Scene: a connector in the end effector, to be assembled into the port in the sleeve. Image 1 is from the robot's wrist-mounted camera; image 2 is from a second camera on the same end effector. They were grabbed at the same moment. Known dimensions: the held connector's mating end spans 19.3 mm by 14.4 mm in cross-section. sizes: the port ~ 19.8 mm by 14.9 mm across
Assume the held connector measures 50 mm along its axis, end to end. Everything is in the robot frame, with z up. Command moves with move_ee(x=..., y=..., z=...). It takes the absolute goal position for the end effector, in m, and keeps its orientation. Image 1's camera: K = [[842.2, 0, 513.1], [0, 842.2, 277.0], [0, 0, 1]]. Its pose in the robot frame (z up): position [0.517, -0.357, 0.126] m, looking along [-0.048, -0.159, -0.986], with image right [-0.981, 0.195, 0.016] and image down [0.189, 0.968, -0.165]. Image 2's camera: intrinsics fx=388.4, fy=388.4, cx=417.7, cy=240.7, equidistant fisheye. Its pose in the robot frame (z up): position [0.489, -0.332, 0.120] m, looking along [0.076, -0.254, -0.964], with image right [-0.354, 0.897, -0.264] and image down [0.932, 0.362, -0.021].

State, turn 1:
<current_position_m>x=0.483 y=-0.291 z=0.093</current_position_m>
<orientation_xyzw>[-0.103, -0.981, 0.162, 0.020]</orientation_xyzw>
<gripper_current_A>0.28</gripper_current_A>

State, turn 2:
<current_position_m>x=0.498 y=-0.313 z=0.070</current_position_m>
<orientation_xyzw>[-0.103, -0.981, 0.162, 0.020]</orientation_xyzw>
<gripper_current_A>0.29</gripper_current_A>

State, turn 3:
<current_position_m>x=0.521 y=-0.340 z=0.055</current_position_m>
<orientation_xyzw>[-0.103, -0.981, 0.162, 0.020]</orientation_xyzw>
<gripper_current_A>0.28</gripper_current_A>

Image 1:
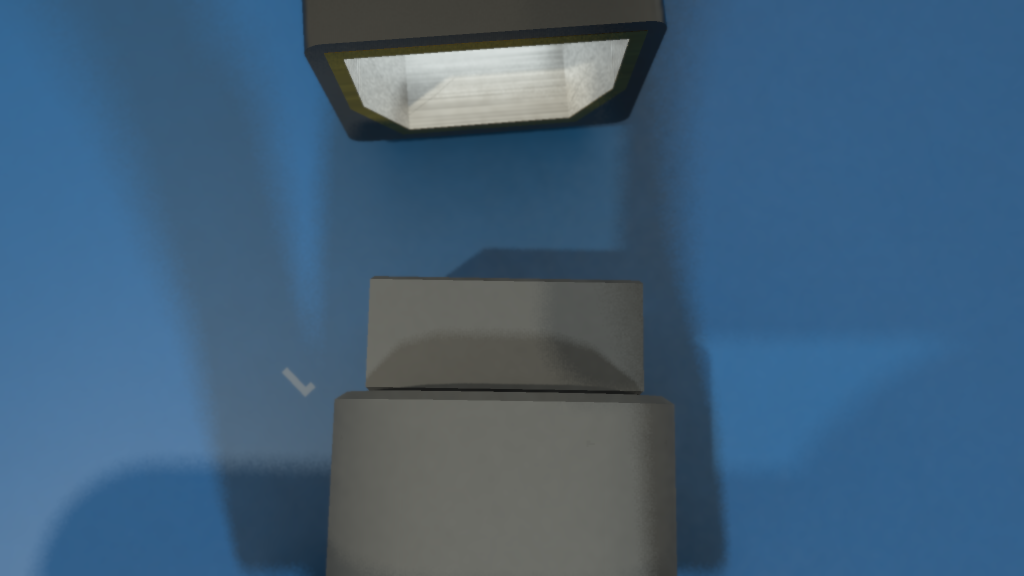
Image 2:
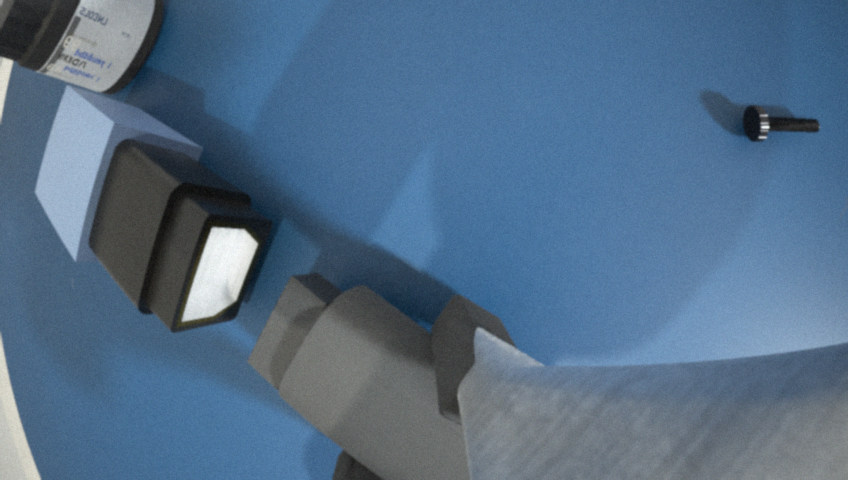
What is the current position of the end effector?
x=0.521 y=-0.340 z=0.055
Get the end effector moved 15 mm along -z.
move_ee(x=0.521, y=-0.340, z=0.040)
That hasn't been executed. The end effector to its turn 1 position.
move_ee(x=0.483, y=-0.291, z=0.093)
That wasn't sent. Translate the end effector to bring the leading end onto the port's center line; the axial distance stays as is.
move_ee(x=0.521, y=-0.340, z=0.059)
